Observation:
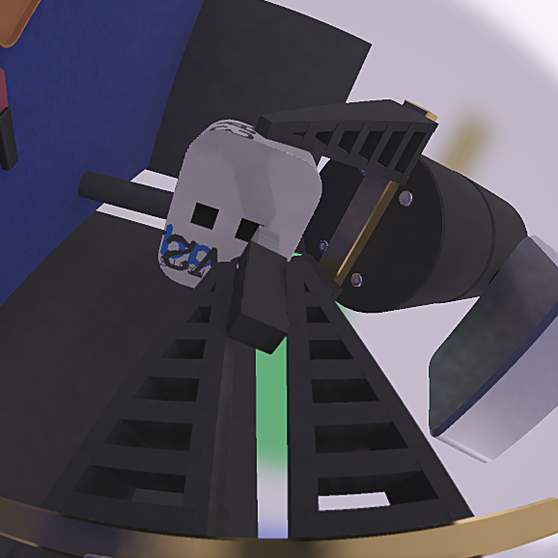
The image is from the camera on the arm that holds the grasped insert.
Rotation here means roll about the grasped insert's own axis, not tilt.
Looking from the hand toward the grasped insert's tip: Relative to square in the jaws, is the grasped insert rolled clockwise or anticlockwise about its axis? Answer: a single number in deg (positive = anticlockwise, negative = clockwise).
-29.5

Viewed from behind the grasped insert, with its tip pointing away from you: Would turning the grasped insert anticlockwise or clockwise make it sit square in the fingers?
anticlockwise

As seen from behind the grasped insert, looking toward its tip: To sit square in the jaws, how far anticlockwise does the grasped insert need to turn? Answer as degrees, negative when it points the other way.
+29.5
